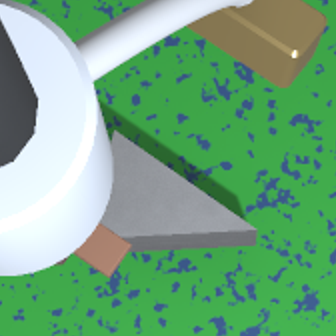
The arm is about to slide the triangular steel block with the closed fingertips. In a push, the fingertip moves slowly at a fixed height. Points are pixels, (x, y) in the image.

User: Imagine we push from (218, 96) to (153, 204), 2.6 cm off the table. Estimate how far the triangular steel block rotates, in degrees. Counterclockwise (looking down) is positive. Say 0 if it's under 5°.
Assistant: 0
